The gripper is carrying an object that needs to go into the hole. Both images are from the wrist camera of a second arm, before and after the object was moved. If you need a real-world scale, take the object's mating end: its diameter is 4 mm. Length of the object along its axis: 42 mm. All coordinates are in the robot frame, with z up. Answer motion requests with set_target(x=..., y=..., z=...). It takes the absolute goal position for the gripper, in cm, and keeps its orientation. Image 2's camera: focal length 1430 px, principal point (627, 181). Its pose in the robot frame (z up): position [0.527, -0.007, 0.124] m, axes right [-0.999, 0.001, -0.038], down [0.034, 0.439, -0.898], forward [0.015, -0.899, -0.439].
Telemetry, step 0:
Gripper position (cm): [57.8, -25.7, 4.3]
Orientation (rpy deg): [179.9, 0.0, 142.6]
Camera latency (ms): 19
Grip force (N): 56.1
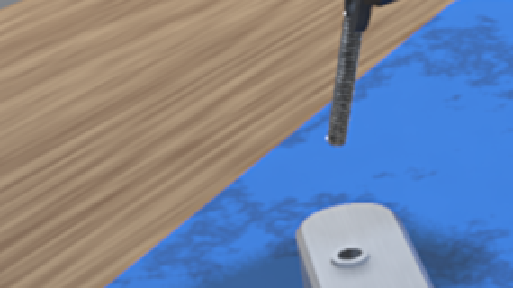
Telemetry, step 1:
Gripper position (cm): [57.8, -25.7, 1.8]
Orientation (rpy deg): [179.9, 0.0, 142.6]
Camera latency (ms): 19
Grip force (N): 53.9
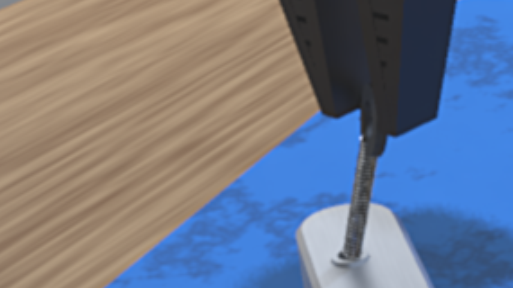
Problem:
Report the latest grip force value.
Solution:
53.9 N
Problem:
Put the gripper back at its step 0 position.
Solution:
set_target(x=57.8, y=-25.7, z=4.3)
